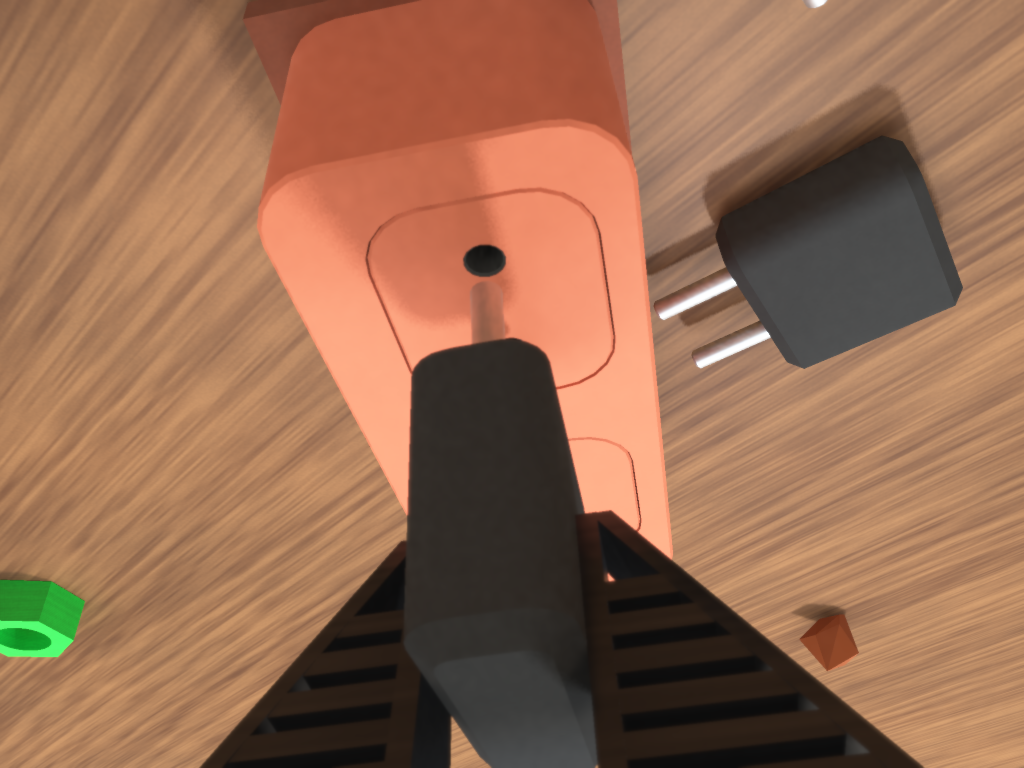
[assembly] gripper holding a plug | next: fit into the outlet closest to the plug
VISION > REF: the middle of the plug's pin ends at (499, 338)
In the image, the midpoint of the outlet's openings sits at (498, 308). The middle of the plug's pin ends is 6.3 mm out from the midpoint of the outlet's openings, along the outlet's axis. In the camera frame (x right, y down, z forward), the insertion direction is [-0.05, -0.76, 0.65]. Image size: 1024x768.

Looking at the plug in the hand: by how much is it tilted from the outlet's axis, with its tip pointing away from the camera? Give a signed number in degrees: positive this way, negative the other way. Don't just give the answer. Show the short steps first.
If it were straight, the plug would be seen about 46° from end-on
It's seen about 46° from end-on
Its tail end leans 46 - 46 = 0°
Answer: 0
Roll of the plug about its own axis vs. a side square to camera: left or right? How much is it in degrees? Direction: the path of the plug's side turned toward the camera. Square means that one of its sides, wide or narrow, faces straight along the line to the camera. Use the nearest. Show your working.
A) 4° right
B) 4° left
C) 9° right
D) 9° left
Across its tip, its midline runs from (485, 340) to (514, 335)
Square to the camera, that would run from (485, 339) to (514, 337)
So it's rolled about 9° left
Answer: D
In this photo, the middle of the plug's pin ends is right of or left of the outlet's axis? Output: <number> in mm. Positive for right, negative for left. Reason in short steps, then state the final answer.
Tip at (499, 338), outlet at (498, 308)
Gap along the axis ≈ 6.3 mm
Pushed straight in, it lands at (497, 307)
Its miss has a component of 0.3 px left
Scale that way ≈ 6.76 px/mm
Offset = 0.3 / 6.76 = 0.0 mm
Answer: 0.0
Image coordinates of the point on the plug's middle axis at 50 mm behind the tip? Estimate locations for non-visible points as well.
(521, 680)
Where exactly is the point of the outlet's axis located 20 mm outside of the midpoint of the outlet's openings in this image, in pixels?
(504, 413)
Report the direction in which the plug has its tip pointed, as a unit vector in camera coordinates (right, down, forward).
[-0.05, -0.76, 0.65]
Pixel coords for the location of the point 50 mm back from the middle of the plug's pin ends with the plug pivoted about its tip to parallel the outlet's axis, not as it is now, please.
(521, 680)
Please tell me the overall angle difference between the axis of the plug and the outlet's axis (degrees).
0°
